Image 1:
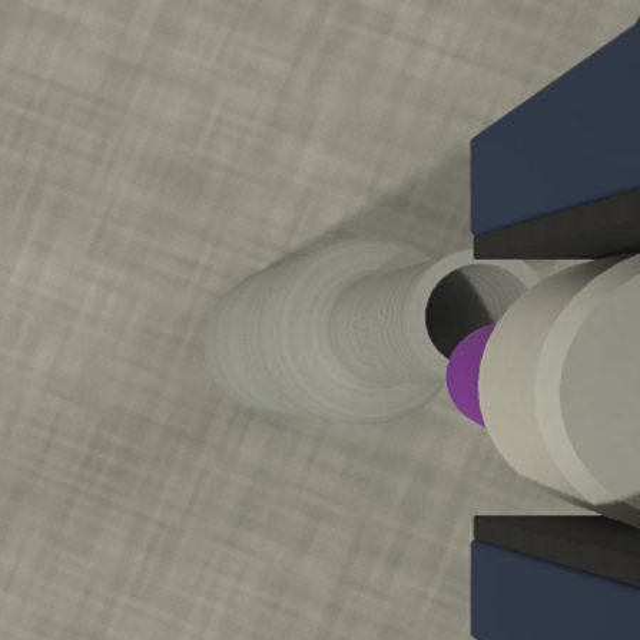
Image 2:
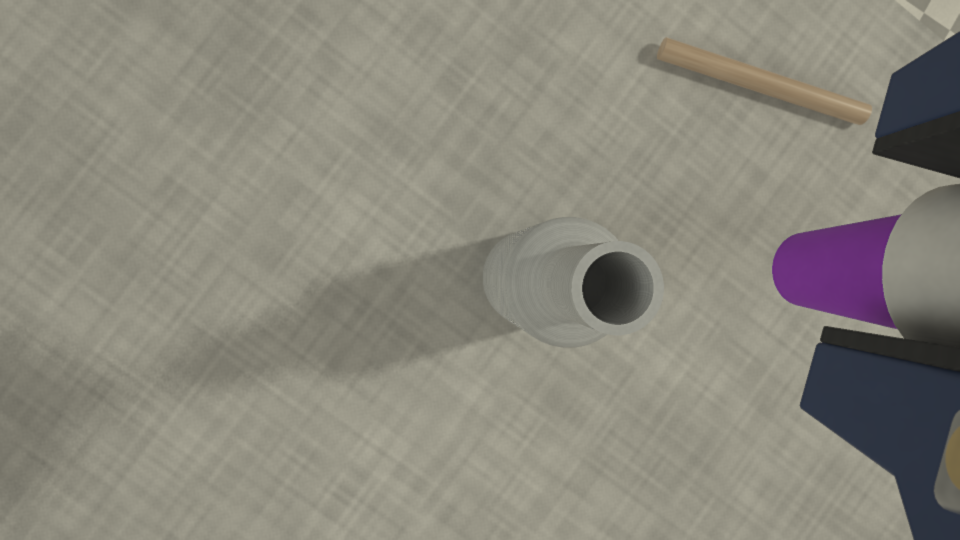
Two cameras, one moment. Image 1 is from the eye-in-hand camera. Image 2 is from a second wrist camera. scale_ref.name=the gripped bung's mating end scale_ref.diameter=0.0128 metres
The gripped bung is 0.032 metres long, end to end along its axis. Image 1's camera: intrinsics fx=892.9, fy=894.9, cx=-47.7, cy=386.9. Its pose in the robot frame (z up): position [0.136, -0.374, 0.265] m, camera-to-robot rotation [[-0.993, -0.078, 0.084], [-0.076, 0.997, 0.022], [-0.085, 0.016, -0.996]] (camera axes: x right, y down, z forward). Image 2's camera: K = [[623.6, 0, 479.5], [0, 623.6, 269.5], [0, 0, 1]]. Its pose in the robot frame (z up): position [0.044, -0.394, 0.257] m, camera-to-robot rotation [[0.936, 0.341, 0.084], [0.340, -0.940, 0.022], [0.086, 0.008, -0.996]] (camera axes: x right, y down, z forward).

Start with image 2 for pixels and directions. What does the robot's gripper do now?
Swing the gripped bung's rear end 8 degrees closer to the camera, pivoting on its tip. Move the gripped bung 4.6 mm down in the image and 15.0 mm closer to the camera. Then guide it straight in.
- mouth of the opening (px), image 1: (479, 316)
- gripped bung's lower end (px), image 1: (503, 376)
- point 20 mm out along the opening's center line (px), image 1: (573, 304)
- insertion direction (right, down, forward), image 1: [0.09, -0.02, 1.00]
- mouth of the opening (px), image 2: (618, 288)
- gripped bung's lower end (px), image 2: (804, 269)
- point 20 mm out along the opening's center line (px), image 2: (658, 293)
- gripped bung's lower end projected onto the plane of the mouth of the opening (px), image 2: (697, 268)
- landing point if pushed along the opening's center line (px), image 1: (369, 375)
